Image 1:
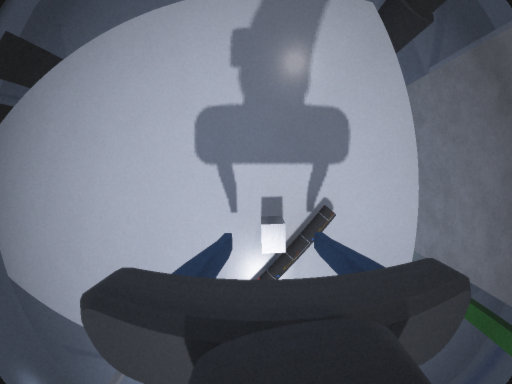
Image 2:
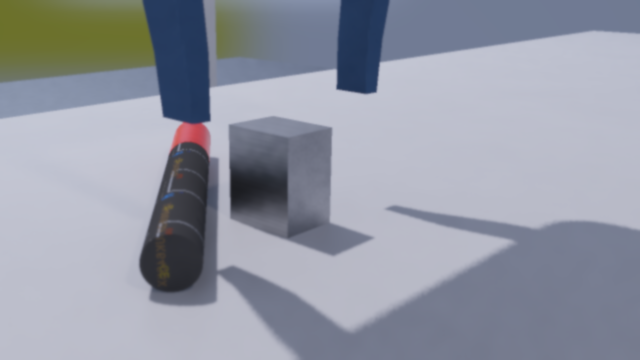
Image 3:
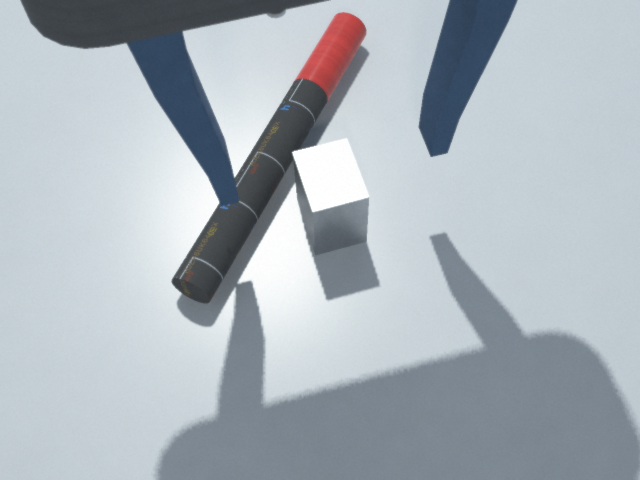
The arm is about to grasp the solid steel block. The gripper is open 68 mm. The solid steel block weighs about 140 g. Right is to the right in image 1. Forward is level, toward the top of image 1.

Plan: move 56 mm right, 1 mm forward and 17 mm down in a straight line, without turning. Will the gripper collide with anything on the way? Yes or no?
Yes
